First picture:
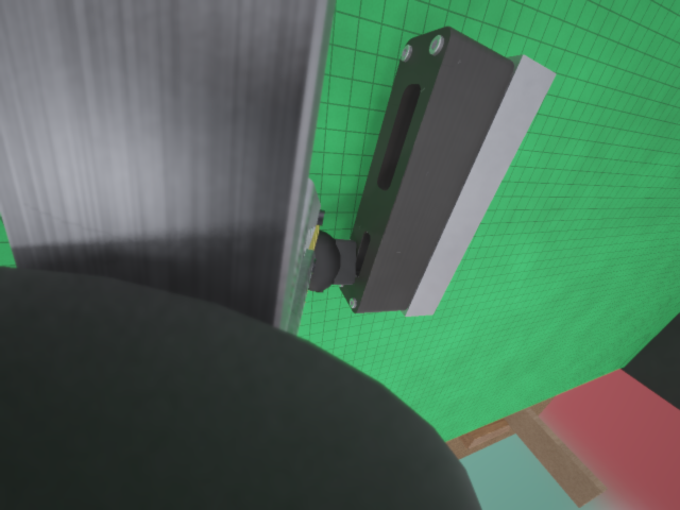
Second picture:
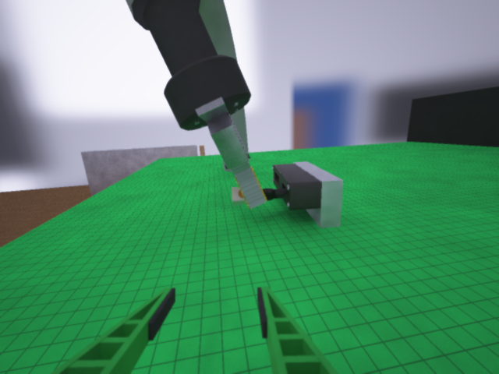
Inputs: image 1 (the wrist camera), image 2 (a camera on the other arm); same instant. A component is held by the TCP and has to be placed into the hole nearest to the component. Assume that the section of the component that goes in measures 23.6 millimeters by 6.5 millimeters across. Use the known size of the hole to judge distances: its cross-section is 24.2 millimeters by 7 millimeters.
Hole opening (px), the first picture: (361, 254)
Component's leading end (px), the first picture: (353, 262)
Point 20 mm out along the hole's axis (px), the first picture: (324, 253)
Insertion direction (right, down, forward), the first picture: [0.91, 0.04, 0.41]
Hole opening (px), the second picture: (284, 188)
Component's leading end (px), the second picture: (284, 193)
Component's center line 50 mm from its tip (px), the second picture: (239, 196)
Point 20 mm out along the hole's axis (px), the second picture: (266, 189)
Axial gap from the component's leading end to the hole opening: 1 mm
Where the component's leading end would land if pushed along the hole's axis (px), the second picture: (285, 193)
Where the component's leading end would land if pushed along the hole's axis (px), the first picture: (354, 262)
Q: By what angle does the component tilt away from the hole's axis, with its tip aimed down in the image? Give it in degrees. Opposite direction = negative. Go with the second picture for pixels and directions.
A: -1
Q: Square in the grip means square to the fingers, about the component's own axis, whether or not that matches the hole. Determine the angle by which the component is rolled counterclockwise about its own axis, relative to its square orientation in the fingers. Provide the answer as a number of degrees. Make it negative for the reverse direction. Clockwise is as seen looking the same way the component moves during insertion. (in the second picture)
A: 25
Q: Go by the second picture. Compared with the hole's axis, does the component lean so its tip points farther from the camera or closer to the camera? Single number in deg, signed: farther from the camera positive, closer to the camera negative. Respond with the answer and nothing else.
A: 0
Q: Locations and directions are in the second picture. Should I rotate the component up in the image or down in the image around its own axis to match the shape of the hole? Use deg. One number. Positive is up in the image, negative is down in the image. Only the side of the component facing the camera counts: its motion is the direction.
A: -31
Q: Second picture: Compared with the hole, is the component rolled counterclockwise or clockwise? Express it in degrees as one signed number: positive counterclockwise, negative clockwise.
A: 31
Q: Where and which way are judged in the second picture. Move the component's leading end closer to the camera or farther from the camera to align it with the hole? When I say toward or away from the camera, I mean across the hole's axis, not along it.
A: Farther
